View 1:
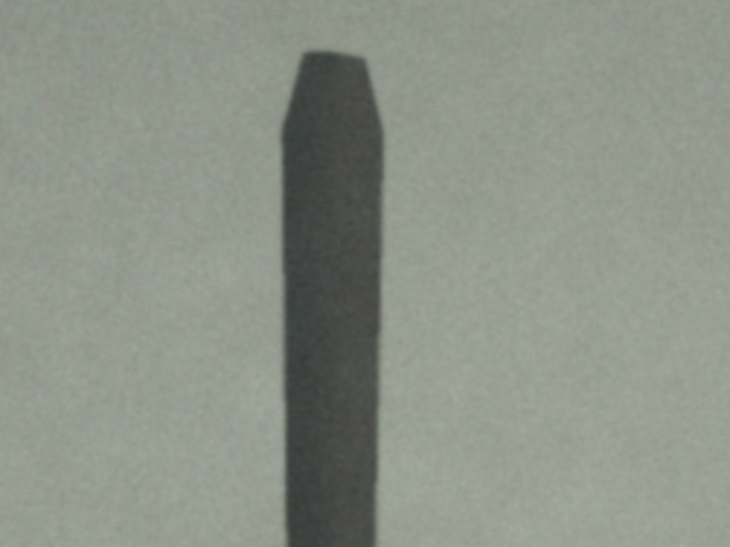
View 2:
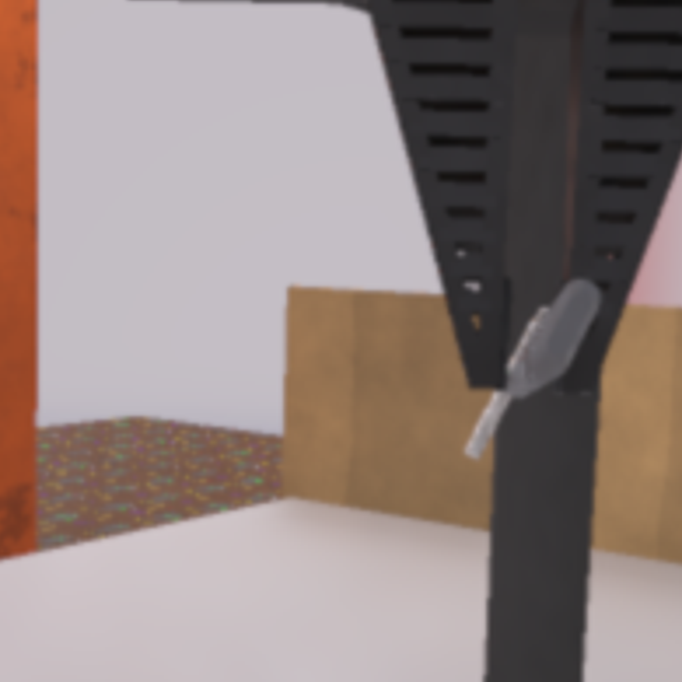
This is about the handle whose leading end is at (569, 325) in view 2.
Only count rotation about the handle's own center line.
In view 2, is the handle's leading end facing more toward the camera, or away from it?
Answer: Toward

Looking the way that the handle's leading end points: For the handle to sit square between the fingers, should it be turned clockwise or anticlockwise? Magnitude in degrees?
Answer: 25° clockwise

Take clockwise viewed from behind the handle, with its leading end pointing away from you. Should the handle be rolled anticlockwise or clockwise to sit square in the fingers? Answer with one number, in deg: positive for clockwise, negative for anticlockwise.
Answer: 25
